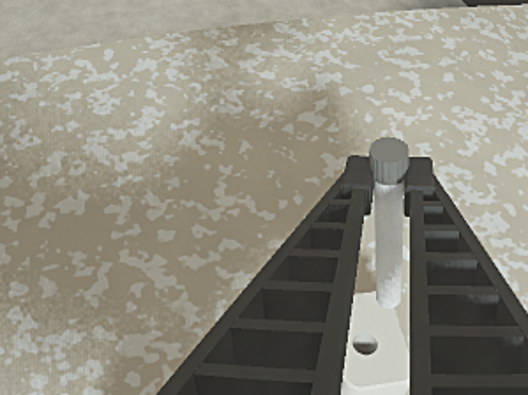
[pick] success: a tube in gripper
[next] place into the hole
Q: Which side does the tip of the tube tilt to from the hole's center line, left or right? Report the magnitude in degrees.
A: Right, 11°
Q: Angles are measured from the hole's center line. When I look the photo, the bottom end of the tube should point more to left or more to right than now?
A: left
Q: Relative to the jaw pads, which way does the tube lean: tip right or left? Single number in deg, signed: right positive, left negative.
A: 0
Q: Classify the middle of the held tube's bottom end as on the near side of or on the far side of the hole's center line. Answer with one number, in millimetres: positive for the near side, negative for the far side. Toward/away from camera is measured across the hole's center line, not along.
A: -4
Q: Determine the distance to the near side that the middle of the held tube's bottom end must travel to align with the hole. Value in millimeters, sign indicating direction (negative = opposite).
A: +4
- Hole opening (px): (365, 343)
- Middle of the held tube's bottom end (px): (388, 299)
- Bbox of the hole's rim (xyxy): [352, 332, 377, 355]
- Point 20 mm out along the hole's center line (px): (375, 315)
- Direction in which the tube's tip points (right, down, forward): [0.02, 0.72, 0.69]
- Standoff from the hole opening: 25 mm
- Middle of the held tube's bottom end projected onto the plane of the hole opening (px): (375, 336)
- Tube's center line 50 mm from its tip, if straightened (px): (423, 201)
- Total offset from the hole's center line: 5 mm
